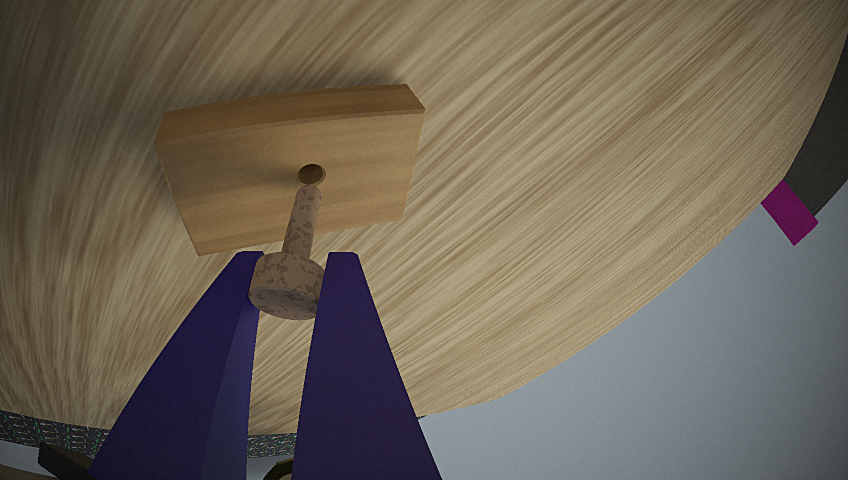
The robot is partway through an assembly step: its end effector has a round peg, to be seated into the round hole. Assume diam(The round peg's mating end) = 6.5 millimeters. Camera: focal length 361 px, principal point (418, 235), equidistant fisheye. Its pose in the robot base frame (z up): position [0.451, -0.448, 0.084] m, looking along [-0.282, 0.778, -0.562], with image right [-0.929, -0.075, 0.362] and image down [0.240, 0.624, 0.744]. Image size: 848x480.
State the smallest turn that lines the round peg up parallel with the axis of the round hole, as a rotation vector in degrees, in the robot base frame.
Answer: [3, -21, 0]
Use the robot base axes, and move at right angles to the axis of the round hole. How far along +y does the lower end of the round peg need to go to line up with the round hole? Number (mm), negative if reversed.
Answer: -1.6
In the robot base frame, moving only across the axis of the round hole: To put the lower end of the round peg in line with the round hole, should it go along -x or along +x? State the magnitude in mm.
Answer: 0.6 mm -x
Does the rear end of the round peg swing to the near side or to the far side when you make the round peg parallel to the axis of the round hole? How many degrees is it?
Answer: 2 deg to the near side
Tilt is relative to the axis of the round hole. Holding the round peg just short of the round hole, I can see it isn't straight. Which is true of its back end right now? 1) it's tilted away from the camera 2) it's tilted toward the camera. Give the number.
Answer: 1
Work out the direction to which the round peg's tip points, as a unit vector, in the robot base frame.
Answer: [-0.36, -0.05, -0.93]
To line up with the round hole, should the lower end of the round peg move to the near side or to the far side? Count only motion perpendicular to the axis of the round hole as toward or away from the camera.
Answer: near side
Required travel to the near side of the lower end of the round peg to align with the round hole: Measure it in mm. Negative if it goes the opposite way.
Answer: 1.6
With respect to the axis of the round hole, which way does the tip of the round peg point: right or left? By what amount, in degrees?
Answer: 21 deg right
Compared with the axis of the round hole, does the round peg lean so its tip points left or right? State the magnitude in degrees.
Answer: 21 deg right
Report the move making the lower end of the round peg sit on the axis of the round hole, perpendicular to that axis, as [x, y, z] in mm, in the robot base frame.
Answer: [-0.6, -1.6, 0.0]
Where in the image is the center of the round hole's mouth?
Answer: (310, 175)
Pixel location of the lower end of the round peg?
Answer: (311, 187)
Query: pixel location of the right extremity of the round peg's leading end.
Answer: (316, 187)
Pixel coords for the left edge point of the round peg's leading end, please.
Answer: (305, 187)
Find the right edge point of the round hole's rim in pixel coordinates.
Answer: (323, 172)
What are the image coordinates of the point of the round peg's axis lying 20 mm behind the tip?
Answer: (295, 254)
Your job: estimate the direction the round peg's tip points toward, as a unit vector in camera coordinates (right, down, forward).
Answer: [0.00, -0.81, 0.59]
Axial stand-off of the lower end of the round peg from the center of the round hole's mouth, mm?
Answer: 2.8 mm
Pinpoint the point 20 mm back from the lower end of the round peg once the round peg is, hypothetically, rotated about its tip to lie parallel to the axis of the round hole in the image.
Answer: (327, 248)
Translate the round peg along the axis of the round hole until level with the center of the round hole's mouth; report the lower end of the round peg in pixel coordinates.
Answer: (309, 180)
